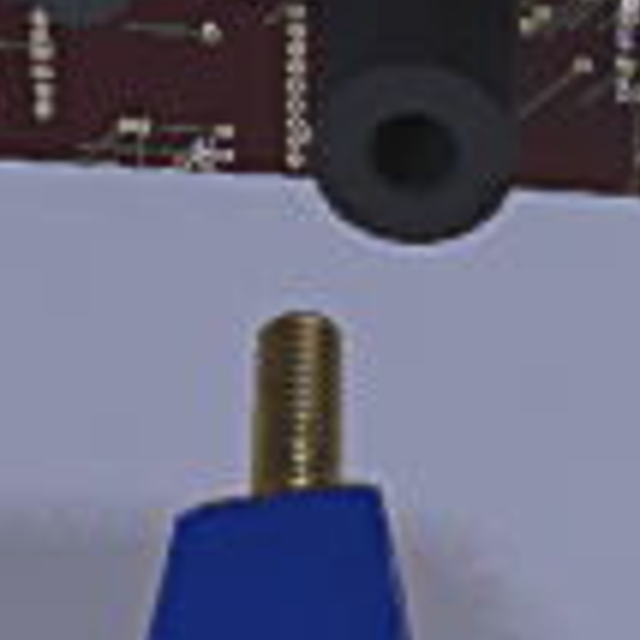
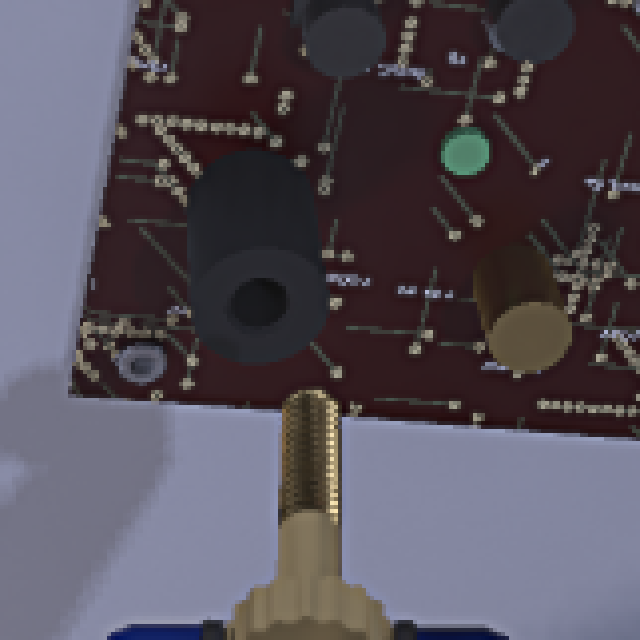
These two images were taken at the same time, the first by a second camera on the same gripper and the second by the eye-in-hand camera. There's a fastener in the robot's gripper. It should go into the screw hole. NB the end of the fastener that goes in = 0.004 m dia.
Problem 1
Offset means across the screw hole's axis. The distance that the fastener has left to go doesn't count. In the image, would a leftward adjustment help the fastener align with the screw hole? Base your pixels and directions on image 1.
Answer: No
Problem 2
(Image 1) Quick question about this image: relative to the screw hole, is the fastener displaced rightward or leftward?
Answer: It's displaced leftward.
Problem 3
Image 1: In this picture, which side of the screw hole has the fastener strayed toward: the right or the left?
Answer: It has strayed toward the left.
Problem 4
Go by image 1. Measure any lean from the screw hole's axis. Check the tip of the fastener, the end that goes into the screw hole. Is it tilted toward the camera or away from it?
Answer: Toward the camera
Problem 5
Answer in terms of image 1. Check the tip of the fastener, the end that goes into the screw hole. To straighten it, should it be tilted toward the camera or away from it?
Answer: Away from it
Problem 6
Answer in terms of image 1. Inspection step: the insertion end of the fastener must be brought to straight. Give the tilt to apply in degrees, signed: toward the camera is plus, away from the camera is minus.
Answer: -5°
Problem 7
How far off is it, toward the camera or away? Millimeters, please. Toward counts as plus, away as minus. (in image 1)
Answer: +1.3 mm
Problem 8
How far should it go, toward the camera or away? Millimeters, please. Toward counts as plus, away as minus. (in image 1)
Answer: -1.3 mm
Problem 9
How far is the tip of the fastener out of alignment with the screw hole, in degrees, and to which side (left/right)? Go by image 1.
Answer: 4 degrees, left
